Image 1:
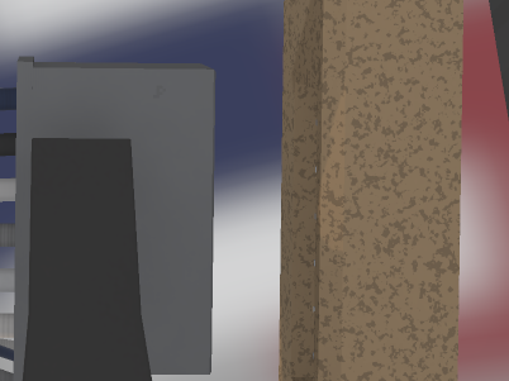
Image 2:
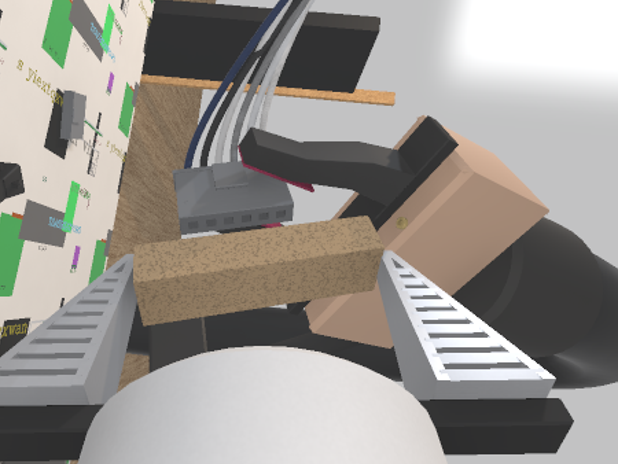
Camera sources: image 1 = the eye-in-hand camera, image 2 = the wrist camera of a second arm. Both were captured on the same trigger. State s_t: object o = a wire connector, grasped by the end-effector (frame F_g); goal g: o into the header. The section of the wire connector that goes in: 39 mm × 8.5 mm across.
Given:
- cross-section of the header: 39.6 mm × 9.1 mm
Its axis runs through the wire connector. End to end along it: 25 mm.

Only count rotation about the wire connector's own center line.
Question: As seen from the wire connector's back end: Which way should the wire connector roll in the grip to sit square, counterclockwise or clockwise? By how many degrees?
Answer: 31.3° counterclockwise

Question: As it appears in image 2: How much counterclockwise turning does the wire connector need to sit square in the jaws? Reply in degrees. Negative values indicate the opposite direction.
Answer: -31.3
